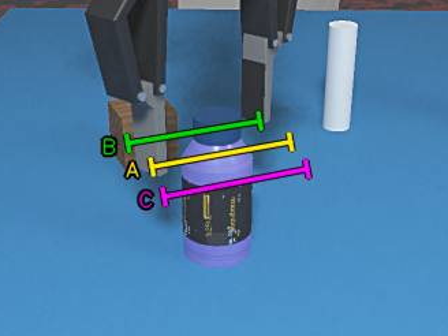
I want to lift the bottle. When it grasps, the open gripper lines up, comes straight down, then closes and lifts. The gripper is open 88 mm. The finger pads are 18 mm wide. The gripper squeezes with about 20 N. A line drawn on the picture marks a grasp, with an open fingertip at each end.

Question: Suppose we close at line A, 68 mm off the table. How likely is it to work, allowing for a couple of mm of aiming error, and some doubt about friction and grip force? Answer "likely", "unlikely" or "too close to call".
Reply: likely
